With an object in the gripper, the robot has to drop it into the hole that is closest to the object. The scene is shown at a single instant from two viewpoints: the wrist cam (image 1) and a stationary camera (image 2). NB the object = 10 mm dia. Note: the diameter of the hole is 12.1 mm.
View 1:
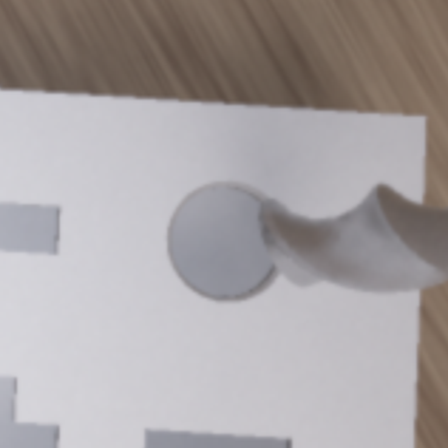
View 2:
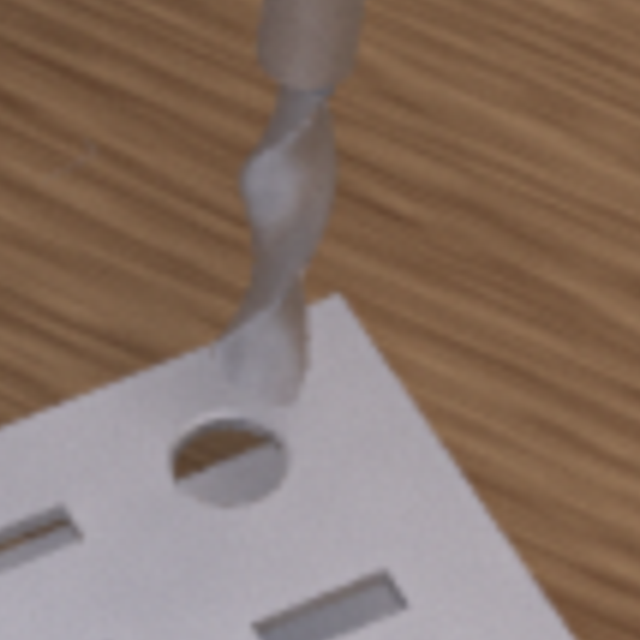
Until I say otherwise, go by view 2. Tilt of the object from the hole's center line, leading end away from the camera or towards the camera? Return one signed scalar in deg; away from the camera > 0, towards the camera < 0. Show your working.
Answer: Leading end at (256, 382)
50 mm back along its center line: (309, 32)
If it were straight, that would be at (246, 56)
The difference has a component of 25.4 px away from the camera
At about 7.52 px/mm, that's 25.4 / 7.52 = 3.4 mm
Its back end leans asin(3.4 / 50) = 4° that way, so its leading end points towards the camera
So: -4
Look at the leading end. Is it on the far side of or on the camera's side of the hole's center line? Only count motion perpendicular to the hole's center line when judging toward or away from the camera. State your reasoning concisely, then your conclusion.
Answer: View 2: leading end at (256, 382), hole at (228, 458)
View 1: leading end at (286, 243), hole at (227, 241)
Let g be the gap along the axis, d the offset away from view 2's camera, and s the offset to the right in view 2
s ≈ 3.2 mm
In view 2 it looks 7.9 mm out along the axis: 0.62 g + 0.78 d = 7.9
In view 1 it looks 0.8 mm across the axis (down is positive): -0.82 d + 0.57 s = 0.8
Solving: g = 11.2 mm, d = 1.2 mm
So: far side
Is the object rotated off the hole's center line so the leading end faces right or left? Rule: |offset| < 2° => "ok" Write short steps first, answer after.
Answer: Leading end at (256, 382)
50 mm back along its center line: (309, 32)
If it were straight, that would be at (246, 56)
The difference has a component of 63.3 px right
At about 10.23 px/mm, that's 63.3 / 10.23 = 6.2 mm
Its back end leans asin(6.2 / 50) = 7° that way, so its leading end points left
So: left
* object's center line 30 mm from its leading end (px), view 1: (429, 235)
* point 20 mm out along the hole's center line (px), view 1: (275, 236)
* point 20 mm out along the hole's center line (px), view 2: (224, 337)
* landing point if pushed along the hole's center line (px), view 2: (258, 448)
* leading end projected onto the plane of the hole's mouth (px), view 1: (259, 245)
